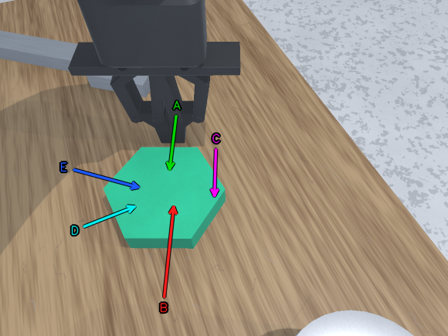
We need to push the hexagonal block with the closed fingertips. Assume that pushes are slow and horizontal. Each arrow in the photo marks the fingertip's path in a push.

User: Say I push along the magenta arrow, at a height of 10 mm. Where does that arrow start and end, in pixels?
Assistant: From (215, 149) to (214, 195)

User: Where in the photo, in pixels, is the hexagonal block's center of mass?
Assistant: (165, 194)

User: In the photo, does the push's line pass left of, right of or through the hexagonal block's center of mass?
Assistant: Right of it

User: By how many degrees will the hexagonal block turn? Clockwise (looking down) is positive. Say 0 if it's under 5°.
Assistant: 21
